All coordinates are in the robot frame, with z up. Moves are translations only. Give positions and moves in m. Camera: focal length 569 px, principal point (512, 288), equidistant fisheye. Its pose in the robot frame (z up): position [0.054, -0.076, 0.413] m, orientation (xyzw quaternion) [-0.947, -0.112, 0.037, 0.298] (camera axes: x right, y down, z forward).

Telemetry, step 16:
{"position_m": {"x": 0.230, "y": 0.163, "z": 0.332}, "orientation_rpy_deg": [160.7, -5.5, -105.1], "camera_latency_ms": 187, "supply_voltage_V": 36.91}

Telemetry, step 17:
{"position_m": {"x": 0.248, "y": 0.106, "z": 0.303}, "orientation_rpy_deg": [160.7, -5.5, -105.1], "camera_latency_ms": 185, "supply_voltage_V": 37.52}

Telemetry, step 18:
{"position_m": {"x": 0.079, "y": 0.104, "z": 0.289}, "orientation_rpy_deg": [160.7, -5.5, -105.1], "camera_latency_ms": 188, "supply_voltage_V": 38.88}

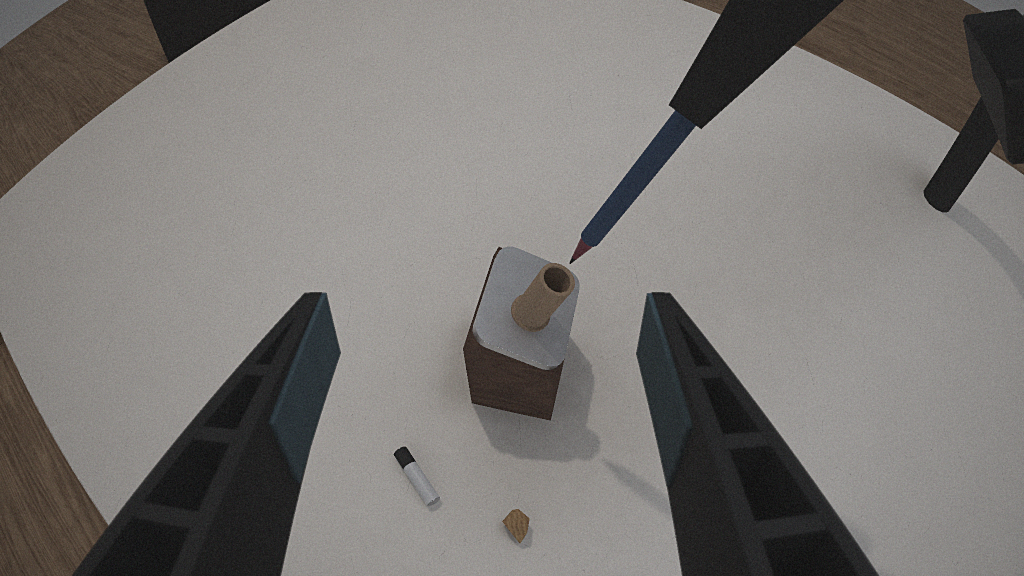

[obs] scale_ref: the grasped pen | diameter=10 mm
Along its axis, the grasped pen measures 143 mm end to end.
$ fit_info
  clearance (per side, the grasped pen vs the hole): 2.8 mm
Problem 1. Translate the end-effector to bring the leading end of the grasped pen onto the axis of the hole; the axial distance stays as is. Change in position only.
{"x": 0.001, "y": 0.001, "z": 0.000}
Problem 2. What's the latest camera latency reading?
188 ms
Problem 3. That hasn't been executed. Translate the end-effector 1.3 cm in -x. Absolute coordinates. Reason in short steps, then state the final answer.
Now at {"x": 0.079, "y": 0.104, "z": 0.289}
Move by {"x": -0.013, "y": 0.000, "z": 0.000}
x: 0.079 - 0.013 = 0.066
y: 0.104 + 0.000 = 0.104
z: 0.289 + 0.000 = 0.289
=> {"x": 0.066, "y": 0.104, "z": 0.289}
